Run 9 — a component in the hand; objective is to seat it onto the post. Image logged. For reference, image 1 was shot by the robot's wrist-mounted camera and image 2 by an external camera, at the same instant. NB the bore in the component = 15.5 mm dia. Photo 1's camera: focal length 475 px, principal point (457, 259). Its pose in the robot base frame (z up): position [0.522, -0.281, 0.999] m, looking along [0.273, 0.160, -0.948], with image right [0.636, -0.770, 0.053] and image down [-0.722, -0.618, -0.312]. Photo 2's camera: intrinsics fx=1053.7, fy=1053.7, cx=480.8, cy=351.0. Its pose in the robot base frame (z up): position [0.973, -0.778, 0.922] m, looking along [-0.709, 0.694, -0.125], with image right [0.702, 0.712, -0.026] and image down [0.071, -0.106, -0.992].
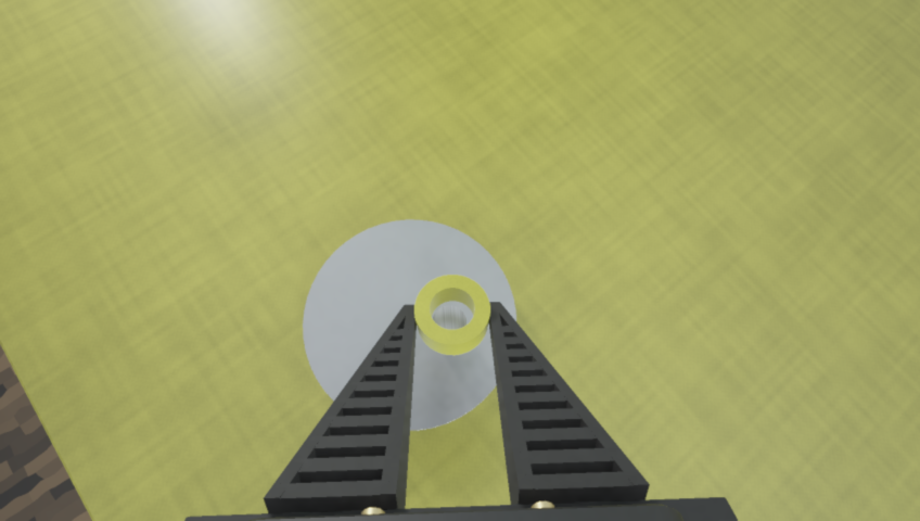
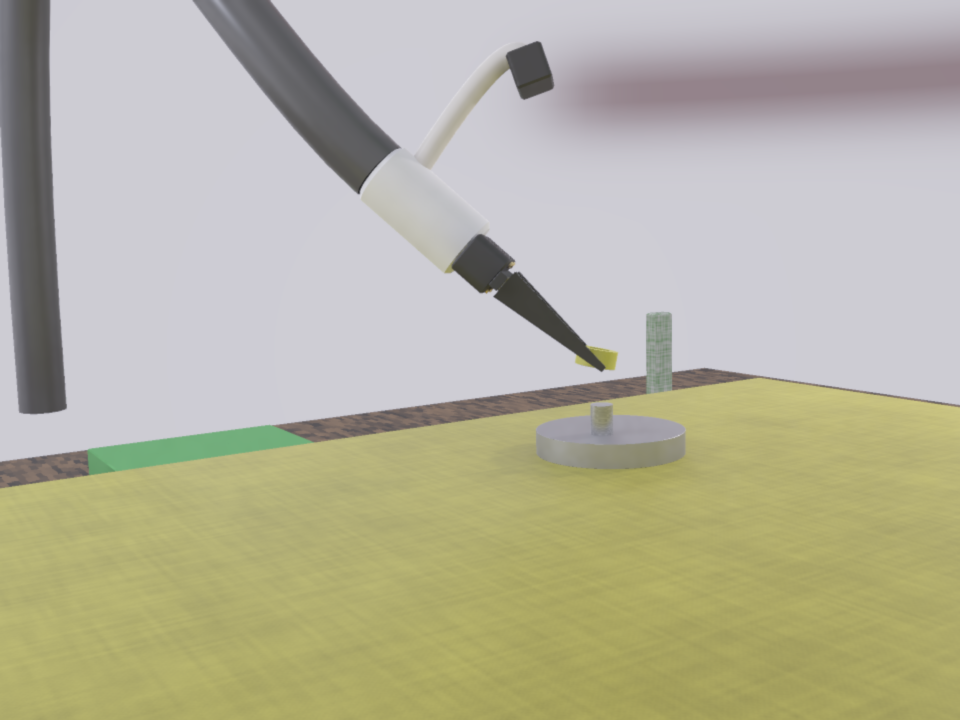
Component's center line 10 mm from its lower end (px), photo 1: (452, 309)
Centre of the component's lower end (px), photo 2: (594, 366)
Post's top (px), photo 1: (449, 322)
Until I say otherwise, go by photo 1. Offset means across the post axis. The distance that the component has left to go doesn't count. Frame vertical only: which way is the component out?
Toward the bottom
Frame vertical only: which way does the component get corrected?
Toward the top
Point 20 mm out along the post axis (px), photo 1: (451, 312)
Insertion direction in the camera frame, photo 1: [-0.05, 0.31, 0.95]
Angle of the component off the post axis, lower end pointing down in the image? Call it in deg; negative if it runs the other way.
+11
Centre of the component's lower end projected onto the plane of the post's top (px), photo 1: (450, 331)
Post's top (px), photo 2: (601, 404)
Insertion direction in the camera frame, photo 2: [0.03, 0.99, 0.12]
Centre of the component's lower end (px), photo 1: (452, 320)
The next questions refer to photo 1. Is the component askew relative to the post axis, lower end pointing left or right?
Right
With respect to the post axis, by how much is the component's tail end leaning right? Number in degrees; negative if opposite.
-3
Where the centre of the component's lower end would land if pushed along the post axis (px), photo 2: (595, 404)
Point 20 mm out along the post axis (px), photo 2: (601, 373)
